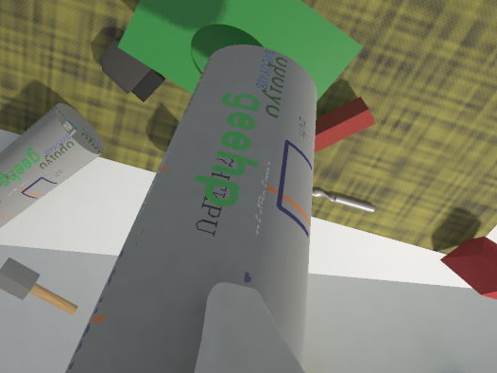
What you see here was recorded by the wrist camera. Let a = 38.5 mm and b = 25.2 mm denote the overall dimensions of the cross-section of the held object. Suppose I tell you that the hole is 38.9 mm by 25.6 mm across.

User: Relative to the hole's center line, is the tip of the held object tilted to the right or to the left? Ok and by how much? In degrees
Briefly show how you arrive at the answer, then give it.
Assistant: Tip at (260, 83)
50 mm back along its center line: (232, 199)
If it were straight, that would be at (281, 152)
The difference has a component of 41.8 px to the left
At about 4.48 px/mm, that's 41.8 / 4.48 = 9.3 mm
Its tail end leans asin(9.3 / 50) = 11° that way, so its tip points to the right
=> Right, 11 degrees

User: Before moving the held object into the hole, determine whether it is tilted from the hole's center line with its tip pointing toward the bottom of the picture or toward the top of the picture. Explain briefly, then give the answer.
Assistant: Tip at (260, 83)
50 mm back along its center line: (232, 199)
If it were straight, that would be at (281, 152)
The difference has a component of 55.2 px toward the bottom of the picture
At about 3.8 px/mm, that's 55.2 / 3.8 = 14.5 mm
Its tail end leans asin(14.5 / 50) = 17° that way, so its tip points toward the top of the picture
=> Up

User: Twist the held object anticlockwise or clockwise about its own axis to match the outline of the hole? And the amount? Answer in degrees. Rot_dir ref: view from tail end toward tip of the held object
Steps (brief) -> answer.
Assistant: Across its tip, its midline runs from (208, 62) to (312, 104)
Matched to the hole, that would run from (213, 52) to (305, 113)
So it's rolled about 13° anticlockwise
=> Clockwise, 13 degrees
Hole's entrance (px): (232, 62)
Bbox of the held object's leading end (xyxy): [206, 44, 316, 117]
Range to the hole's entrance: 15.3 cm
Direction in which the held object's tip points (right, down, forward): [0.26, -0.71, 0.66]

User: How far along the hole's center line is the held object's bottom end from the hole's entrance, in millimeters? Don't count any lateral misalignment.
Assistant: Hard to tell from nearly end-on: about 31 to 47 mm. A side view would help.
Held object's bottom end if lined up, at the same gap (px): (233, 85)
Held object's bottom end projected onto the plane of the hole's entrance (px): (253, 60)
